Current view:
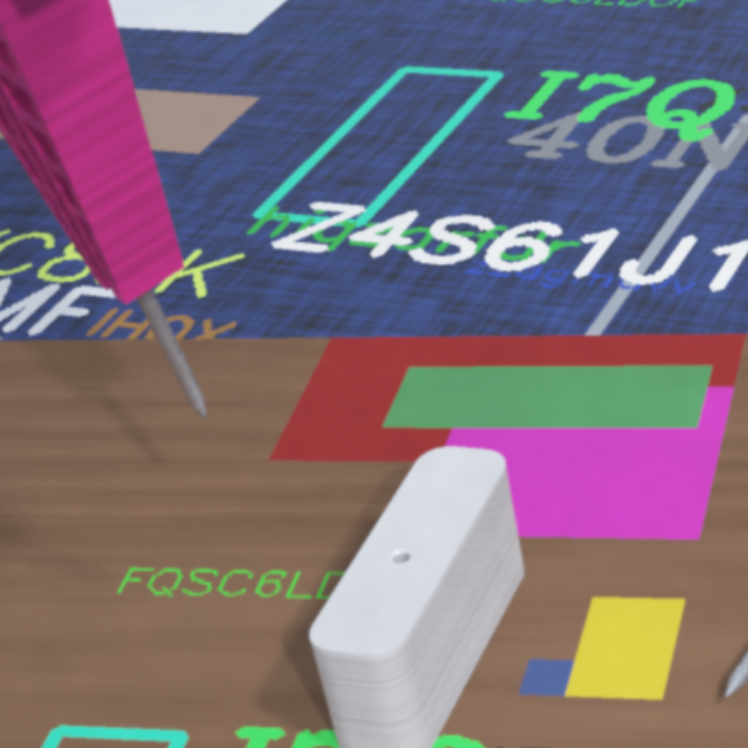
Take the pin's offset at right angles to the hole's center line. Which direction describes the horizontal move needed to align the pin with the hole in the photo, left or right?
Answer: Right
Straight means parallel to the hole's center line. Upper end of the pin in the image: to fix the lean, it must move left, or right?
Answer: right
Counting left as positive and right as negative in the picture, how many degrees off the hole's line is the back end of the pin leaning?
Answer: 8°
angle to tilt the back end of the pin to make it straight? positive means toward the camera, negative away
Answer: -3°
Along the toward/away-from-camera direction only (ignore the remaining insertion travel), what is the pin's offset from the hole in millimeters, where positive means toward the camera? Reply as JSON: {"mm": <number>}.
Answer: {"mm": -10.2}
